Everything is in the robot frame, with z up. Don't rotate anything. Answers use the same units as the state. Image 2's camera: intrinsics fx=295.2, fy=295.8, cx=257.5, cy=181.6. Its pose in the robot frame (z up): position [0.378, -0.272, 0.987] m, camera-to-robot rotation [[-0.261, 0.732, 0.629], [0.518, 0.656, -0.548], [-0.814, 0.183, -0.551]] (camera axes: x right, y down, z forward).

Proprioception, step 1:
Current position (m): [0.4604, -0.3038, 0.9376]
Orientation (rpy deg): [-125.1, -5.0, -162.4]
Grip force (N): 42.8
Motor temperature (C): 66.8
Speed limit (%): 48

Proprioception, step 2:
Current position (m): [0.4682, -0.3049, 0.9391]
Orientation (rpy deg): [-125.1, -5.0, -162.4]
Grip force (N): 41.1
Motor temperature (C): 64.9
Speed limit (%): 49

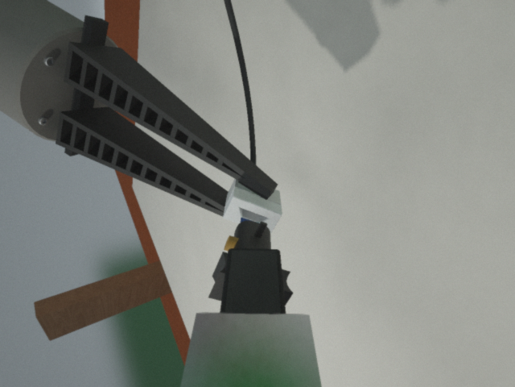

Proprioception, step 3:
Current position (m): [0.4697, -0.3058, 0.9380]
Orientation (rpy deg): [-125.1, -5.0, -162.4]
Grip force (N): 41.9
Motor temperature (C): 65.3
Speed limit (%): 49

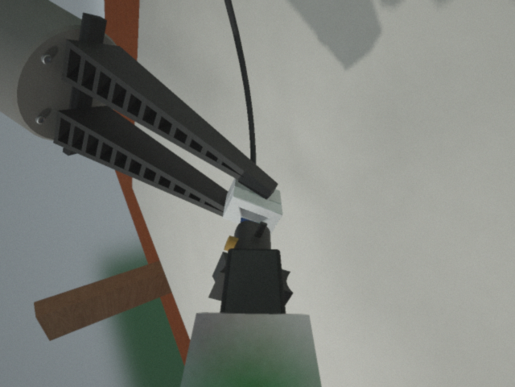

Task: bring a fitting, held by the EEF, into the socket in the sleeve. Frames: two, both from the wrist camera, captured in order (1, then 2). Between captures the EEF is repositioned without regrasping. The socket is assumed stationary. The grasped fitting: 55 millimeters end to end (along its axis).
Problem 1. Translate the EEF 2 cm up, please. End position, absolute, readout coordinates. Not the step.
[0.4697, -0.3058, 0.9580]
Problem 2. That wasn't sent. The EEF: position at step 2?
[0.4682, -0.3049, 0.9391]
